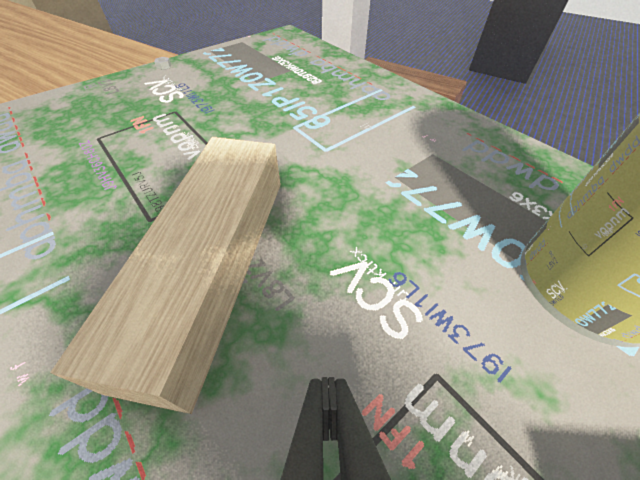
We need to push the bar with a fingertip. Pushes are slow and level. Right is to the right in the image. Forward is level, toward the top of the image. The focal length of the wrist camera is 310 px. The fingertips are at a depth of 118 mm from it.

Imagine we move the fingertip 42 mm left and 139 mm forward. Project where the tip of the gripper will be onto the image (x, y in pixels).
[260, 161]

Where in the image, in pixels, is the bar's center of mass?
[204, 247]

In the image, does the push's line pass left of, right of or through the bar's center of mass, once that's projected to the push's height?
Right of it

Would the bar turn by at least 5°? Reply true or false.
true
